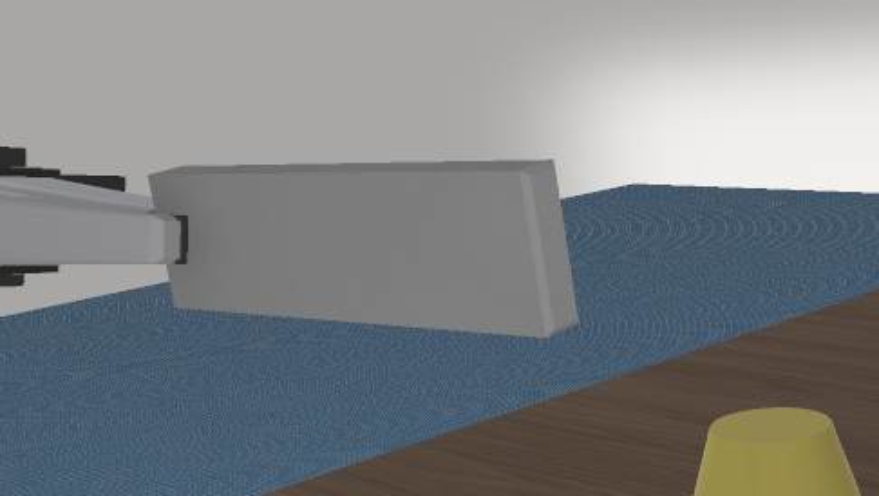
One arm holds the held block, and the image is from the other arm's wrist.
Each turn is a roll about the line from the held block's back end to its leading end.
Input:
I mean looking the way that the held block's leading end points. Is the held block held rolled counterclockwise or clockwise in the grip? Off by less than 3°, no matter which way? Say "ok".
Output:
clockwise
